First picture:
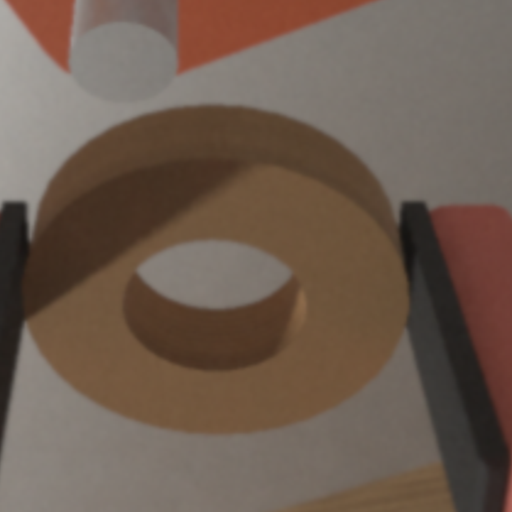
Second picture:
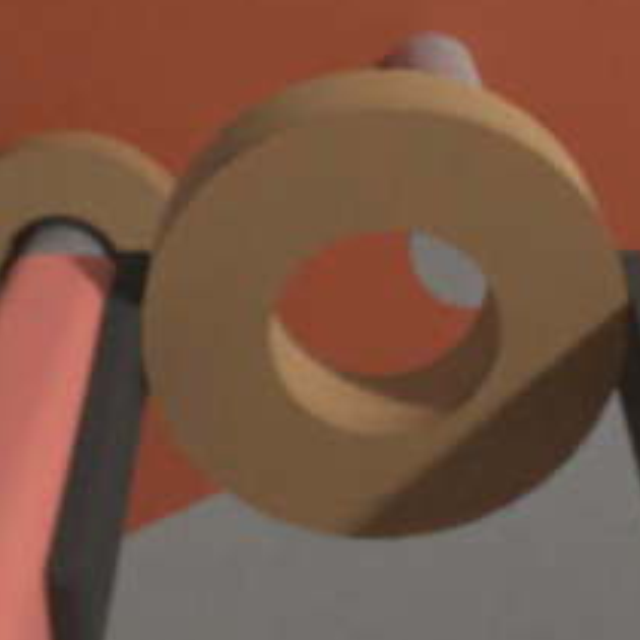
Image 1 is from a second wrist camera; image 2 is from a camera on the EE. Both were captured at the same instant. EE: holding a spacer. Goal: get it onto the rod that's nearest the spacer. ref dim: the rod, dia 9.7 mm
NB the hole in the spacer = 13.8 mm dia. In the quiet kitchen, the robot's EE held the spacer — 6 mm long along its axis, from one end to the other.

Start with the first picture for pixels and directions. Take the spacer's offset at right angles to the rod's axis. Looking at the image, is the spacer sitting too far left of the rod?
No
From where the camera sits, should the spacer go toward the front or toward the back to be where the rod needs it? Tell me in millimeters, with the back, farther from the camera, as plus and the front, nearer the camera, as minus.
-4.3 mm
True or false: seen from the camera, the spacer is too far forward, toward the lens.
False
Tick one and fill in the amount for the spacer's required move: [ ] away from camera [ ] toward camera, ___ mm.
Toward camera, 4.3 mm
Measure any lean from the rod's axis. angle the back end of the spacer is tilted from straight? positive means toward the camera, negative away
+6.8°
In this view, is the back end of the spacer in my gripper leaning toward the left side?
Yes
